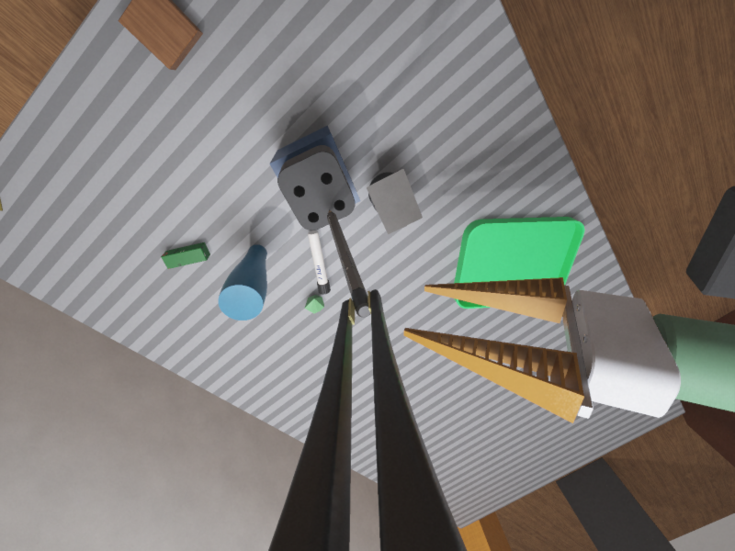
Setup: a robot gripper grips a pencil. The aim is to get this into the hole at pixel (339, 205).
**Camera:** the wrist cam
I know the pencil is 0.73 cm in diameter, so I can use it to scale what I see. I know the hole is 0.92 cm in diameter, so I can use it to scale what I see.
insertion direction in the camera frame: [-0.13, -0.49, 0.86]
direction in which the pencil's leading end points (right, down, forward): [-0.19, -0.47, 0.86]
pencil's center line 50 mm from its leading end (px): x=336, y=231
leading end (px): x=329, y=210
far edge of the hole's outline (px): x=340, y=210
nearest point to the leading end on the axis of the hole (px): x=339, y=205
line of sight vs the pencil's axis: 18°
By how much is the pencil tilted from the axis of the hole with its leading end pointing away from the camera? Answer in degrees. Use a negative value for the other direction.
1
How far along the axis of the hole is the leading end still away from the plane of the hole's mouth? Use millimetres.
Unclear from this far: probably 0 to 10 mm. A closer look would help.
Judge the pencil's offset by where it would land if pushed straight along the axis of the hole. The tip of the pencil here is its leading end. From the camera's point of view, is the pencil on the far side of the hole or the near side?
The far side
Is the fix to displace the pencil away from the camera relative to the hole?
No
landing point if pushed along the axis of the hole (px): x=329, y=210
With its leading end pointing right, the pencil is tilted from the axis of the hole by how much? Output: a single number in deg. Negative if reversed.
-4
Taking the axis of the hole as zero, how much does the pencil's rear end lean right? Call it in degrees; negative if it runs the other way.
4
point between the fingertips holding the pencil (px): x=361, y=298
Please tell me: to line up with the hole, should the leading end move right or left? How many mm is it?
right, 8.9 mm
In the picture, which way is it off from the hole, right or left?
left
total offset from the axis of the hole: 9.3 mm
